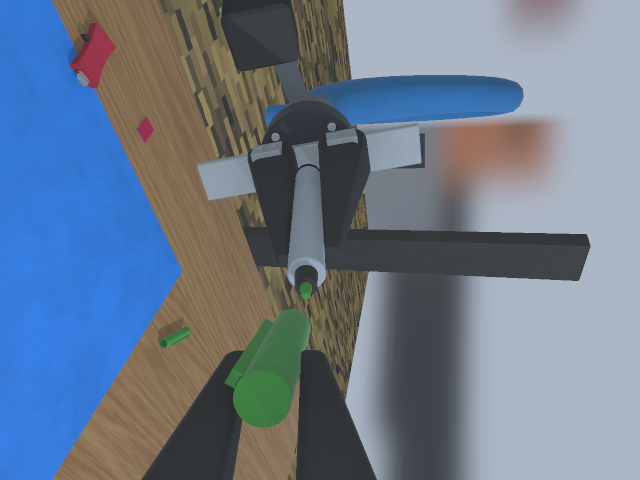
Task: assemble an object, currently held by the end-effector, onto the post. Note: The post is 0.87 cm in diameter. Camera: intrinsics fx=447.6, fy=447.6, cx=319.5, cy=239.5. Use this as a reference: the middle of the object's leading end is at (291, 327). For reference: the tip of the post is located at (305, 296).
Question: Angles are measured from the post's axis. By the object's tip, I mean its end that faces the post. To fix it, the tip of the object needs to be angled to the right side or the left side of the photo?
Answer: It needs to be angled to the left side.

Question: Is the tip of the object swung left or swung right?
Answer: It's swung right.
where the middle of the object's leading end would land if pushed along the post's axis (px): (294, 294)

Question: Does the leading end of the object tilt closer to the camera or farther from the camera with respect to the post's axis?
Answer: farther

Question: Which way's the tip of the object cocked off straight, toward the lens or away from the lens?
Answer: Away
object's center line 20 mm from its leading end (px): (282, 349)
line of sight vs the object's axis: 17 degrees
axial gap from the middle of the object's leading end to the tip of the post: 17.0 mm

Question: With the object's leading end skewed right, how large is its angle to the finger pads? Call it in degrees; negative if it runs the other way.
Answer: 4
